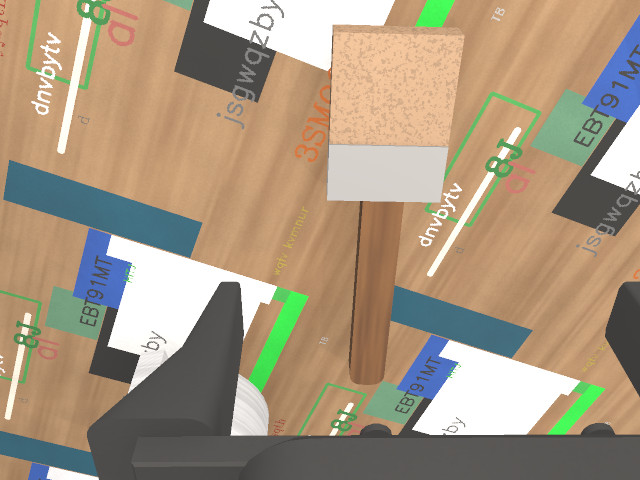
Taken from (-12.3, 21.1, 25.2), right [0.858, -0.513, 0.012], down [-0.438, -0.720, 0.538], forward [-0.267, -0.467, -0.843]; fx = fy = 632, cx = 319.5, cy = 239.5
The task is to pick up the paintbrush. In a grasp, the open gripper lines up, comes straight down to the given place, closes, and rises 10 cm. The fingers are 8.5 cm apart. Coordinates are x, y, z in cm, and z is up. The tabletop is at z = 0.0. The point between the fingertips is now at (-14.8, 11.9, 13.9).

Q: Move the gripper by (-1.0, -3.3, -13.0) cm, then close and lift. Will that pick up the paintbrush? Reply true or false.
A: true

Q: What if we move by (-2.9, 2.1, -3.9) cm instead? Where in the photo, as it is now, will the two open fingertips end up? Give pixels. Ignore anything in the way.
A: (123, 213) and (430, 214)

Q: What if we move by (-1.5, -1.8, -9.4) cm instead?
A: (260, 198) and (487, 199)

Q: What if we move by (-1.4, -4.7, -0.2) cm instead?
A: (300, 441) and (610, 440)

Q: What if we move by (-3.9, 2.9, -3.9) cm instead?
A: (80, 207) and (388, 208)

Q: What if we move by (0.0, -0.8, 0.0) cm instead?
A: (262, 333) and (622, 332)

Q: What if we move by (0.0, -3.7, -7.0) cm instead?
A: (321, 254) and (563, 254)

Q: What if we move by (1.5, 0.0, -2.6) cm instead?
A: (299, 221) and (628, 222)

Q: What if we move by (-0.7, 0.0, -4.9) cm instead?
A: (239, 214) and (524, 214)
